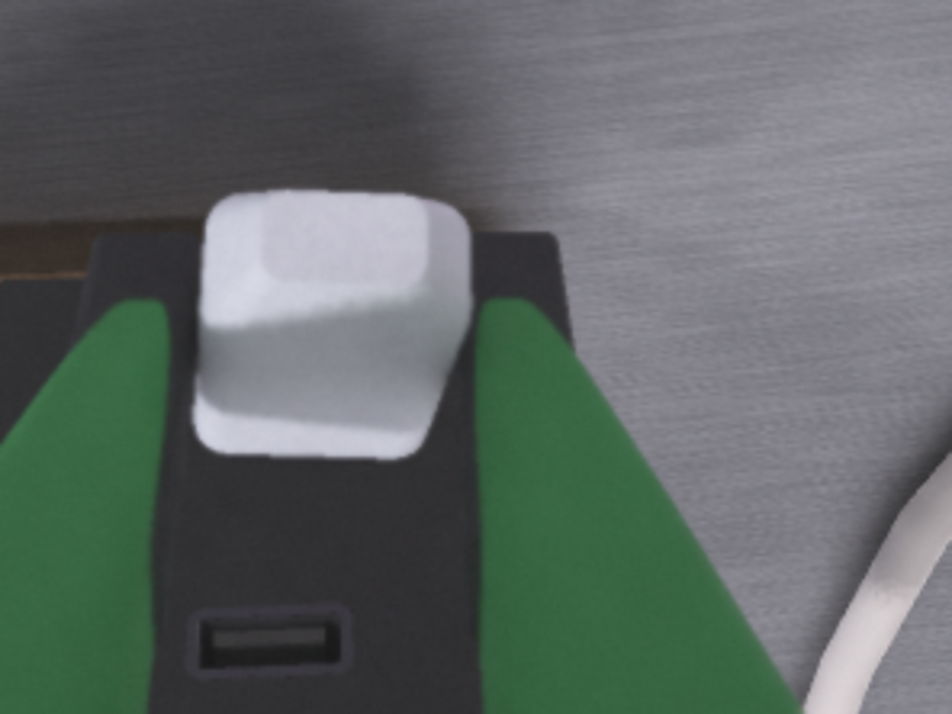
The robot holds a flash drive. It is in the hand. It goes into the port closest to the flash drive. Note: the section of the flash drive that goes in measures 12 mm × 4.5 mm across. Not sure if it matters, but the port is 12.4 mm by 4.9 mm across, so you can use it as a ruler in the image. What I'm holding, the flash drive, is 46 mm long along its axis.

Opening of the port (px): [269, 641]
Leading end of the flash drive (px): [302, 435]
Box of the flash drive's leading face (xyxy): [226, 405, 377, 466]
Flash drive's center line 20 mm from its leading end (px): [318, 360]
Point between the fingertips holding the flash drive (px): [326, 276]
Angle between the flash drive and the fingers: 50 deg
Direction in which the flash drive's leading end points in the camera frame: [-0.11, 0.49, 0.87]
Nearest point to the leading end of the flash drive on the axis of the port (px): [260, 454]
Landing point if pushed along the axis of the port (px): [308, 622]
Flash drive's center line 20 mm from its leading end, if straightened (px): [297, 271]
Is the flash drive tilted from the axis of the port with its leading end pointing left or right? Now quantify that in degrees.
4 deg left
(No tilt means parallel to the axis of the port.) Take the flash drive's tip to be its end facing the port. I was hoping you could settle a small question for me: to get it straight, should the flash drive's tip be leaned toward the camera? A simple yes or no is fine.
Yes
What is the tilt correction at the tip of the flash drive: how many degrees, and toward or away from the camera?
21° toward the camera
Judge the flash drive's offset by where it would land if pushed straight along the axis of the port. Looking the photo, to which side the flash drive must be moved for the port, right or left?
Left
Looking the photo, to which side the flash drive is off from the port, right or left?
Right
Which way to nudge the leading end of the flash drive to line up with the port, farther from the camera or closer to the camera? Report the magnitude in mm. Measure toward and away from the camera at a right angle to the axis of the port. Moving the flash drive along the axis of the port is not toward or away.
1.6 mm closer
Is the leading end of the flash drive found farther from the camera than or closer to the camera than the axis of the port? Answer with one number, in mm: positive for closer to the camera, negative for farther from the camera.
-1.6
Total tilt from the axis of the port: 22 deg
